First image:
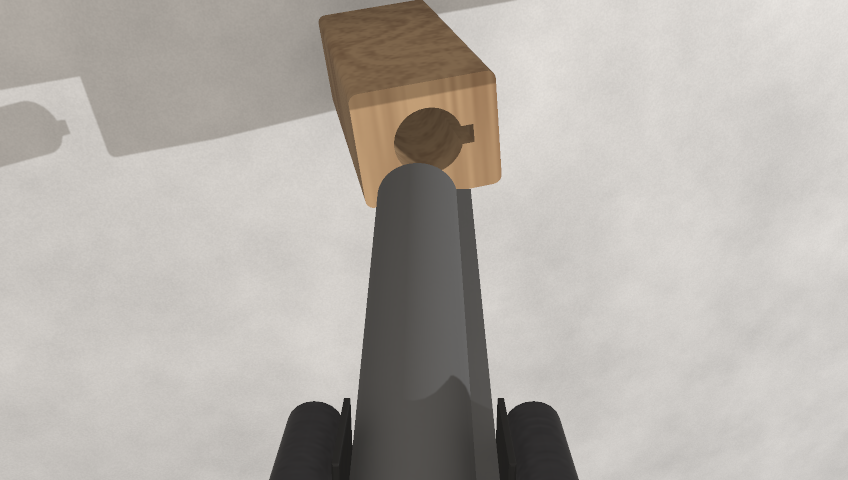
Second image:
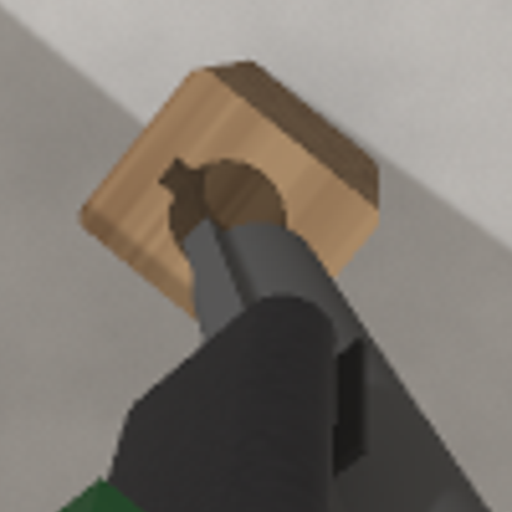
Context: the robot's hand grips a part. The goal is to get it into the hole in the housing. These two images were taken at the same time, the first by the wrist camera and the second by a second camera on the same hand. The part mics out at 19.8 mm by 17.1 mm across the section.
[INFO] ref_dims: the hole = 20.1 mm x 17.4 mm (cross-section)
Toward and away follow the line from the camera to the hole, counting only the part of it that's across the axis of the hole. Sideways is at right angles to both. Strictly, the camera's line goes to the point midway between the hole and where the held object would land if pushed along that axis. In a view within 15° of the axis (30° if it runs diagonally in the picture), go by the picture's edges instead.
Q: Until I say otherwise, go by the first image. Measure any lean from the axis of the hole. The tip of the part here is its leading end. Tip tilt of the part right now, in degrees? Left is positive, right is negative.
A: -13°
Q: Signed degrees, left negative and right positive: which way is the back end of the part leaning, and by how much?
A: -13°
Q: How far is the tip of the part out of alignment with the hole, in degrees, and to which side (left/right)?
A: 13 degrees, right
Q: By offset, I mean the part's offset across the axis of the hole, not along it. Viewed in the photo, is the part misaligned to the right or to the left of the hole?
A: Left
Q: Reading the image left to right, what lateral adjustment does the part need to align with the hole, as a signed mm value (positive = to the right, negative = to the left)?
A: +8.2 mm
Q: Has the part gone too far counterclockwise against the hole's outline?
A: No
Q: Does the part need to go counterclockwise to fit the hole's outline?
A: Yes
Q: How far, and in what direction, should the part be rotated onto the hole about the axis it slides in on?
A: 6 degrees counterclockwise
